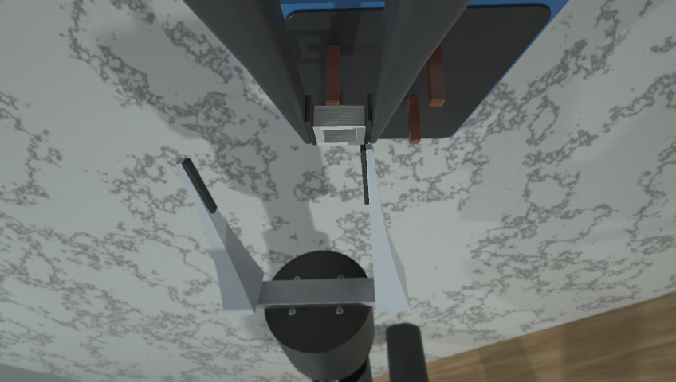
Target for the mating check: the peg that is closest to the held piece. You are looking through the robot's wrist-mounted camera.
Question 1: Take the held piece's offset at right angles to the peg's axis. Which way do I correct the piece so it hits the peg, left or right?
left
